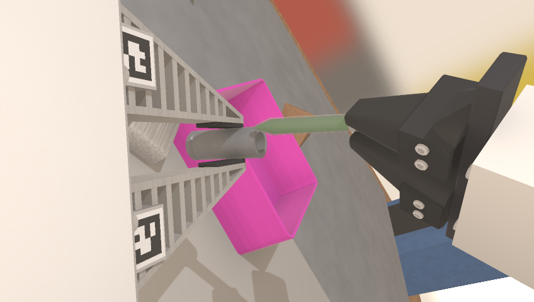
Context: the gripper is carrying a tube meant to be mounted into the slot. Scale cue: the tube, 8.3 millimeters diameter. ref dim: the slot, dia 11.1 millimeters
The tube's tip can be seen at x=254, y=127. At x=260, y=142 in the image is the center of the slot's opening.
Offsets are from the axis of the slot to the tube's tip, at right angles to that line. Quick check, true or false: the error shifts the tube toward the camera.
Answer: True
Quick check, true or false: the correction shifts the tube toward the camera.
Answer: False
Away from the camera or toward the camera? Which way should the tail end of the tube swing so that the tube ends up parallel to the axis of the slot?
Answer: Toward
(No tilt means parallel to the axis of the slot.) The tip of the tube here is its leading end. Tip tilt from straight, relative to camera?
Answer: 12° toward the camera.
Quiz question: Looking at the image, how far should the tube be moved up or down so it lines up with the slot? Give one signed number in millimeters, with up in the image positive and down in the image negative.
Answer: -7 mm
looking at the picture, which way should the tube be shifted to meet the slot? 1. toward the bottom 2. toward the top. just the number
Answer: 1
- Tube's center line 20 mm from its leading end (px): x=297, y=125
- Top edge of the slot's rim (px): x=260, y=131
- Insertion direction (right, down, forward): [-0.92, 0.04, 0.38]
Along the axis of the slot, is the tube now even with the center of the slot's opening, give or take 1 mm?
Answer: Yes
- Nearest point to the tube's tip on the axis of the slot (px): x=262, y=142
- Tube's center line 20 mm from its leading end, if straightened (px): x=295, y=124
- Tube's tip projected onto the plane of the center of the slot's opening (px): x=253, y=127
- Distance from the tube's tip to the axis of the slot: 11 mm
